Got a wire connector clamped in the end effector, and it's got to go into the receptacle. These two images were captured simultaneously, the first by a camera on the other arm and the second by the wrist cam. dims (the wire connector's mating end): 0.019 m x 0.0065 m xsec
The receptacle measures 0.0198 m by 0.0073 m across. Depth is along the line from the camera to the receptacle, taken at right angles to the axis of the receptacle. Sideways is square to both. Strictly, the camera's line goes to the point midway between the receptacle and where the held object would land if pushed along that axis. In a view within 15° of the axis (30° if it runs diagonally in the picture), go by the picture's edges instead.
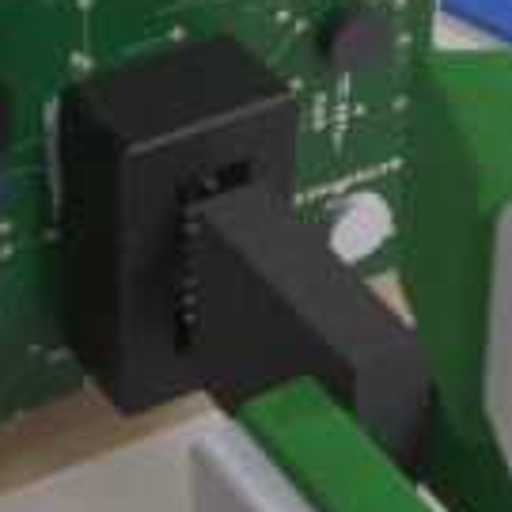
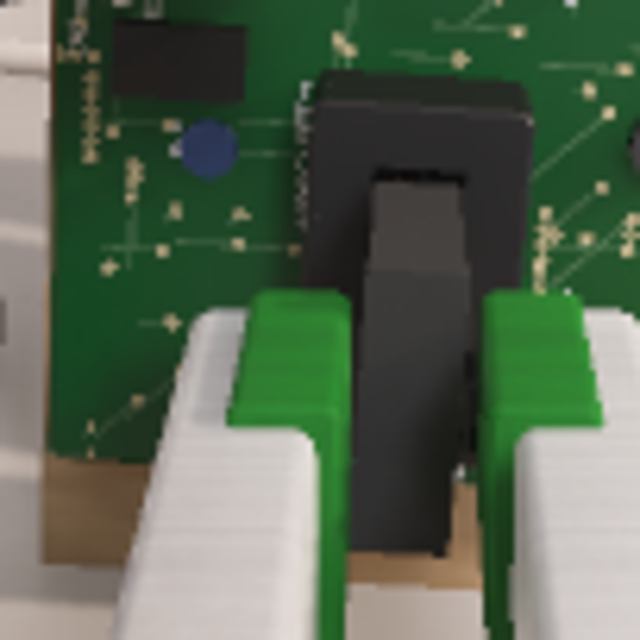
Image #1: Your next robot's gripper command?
It's lined up and straight, so slide it straight in.
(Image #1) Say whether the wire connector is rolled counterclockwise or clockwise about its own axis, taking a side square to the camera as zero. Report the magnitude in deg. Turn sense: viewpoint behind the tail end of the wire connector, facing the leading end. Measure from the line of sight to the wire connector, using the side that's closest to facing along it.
Clockwise, 33°
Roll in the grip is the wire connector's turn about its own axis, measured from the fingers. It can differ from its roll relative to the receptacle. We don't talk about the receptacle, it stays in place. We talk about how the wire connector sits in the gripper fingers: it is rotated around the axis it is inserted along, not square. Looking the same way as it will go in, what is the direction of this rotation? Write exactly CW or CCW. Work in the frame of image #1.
CW
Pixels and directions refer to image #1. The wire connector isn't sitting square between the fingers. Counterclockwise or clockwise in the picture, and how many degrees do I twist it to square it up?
Counterclockwise, 4°
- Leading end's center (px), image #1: (224, 278)
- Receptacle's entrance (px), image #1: (210, 261)
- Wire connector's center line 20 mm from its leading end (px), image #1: (360, 423)
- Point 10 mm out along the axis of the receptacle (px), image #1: (274, 330)
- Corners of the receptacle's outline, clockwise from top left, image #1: (175, 183), (250, 156), (243, 335), (171, 363)
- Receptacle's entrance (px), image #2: (410, 291)
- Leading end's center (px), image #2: (409, 301)
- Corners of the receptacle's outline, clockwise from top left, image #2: (372, 166), (466, 172), (447, 411), (356, 405)
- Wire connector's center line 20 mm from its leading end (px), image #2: (408, 396)
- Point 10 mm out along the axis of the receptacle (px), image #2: (410, 334)
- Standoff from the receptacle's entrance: 2.4 mm
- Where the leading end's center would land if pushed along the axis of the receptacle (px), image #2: (409, 291)
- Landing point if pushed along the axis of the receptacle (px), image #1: (209, 262)
